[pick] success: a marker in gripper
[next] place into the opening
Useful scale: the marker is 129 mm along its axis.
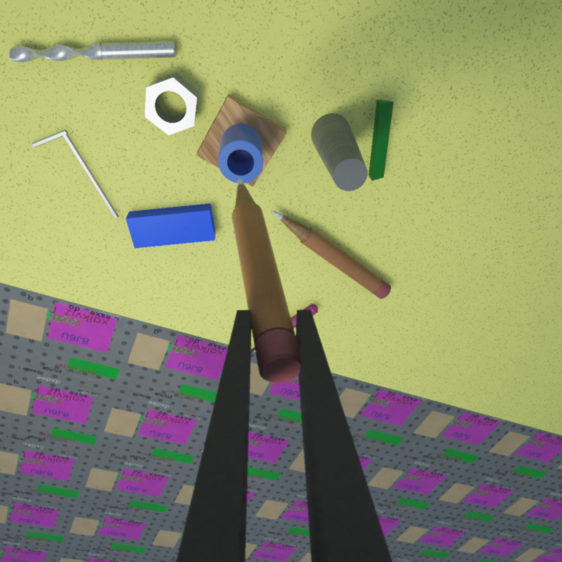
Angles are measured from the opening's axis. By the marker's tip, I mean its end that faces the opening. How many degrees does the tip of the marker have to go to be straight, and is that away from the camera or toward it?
6.5°, away from the camera

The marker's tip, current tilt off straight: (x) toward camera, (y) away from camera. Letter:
x

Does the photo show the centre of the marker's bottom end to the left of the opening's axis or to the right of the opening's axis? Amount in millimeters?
0 mm

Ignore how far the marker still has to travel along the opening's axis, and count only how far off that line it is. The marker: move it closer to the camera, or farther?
Farther

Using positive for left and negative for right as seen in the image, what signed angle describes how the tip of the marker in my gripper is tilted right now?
7.1°

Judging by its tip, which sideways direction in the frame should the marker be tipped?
Right
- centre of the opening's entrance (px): (240, 162)
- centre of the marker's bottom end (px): (239, 179)
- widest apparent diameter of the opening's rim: 27 px
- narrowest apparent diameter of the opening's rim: 26 px
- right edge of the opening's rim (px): (254, 163)
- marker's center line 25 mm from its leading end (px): (245, 204)
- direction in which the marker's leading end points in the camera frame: [-0.17, -0.66, 0.73]
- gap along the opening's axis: 56 mm
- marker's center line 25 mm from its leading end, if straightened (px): (238, 199)
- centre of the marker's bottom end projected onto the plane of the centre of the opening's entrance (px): (240, 144)
